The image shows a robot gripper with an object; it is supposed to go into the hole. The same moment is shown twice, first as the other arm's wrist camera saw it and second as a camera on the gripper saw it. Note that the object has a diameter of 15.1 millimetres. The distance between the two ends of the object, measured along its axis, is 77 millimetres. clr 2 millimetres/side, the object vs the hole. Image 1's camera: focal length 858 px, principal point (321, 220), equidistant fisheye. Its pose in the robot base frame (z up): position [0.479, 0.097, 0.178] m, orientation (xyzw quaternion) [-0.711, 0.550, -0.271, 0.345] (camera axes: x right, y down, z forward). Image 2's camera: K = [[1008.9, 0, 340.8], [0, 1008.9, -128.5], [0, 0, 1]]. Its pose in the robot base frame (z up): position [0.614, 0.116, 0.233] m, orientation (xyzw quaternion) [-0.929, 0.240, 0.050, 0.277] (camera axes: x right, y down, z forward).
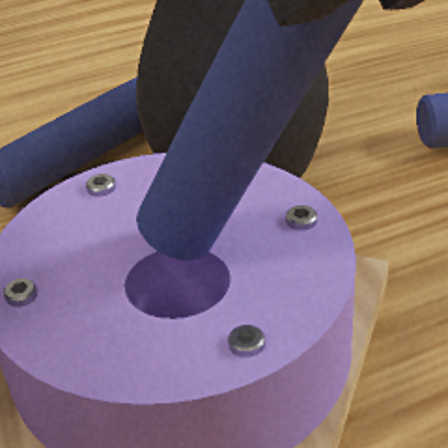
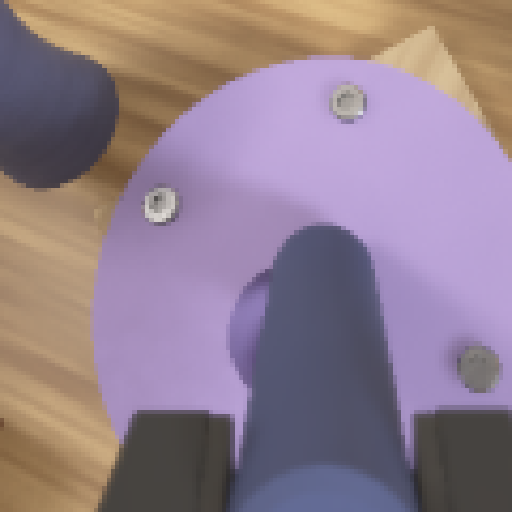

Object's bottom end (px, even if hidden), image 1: (173, 232)
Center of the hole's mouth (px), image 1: (177, 281)
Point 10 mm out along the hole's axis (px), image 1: (171, 237)
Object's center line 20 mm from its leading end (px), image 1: (214, 156)
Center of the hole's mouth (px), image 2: (290, 330)
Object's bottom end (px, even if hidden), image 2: (323, 274)
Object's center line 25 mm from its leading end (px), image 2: (323, 333)
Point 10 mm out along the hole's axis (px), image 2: (270, 323)
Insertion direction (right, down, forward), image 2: [0.23, 0.49, 0.84]
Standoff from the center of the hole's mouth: 4.0 mm
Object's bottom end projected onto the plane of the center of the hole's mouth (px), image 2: (329, 278)
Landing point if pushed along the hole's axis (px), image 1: (175, 248)
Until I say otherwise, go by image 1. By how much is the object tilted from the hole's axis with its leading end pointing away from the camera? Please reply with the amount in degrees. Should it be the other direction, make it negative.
+12
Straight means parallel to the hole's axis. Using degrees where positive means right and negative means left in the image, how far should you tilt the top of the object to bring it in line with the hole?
-25°
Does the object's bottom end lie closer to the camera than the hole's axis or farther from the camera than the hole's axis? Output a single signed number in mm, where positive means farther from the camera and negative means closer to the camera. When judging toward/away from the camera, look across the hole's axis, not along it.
+9.2
